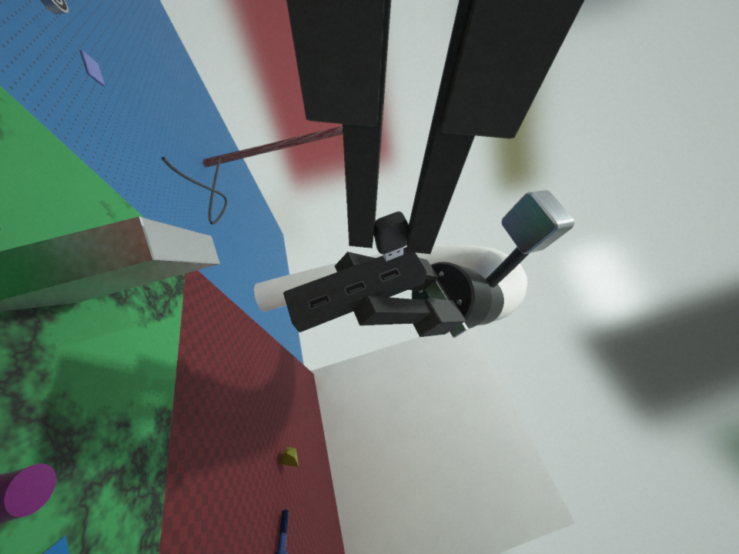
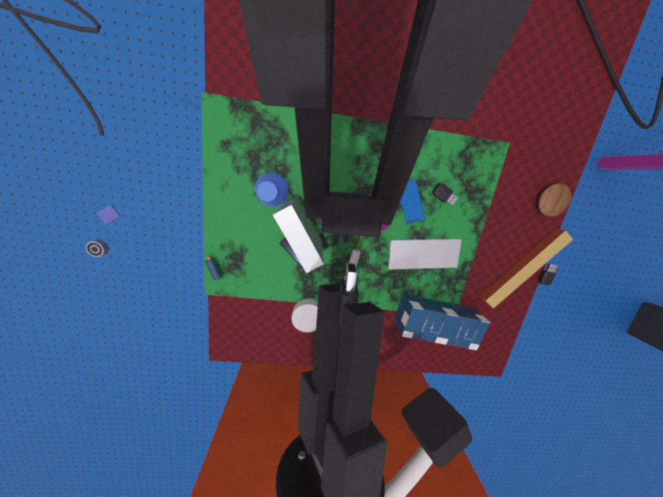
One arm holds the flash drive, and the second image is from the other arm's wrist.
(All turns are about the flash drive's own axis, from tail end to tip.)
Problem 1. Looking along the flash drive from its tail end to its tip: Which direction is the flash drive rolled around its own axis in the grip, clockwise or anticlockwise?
Anticlockwise
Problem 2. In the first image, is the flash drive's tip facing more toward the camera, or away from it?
Away
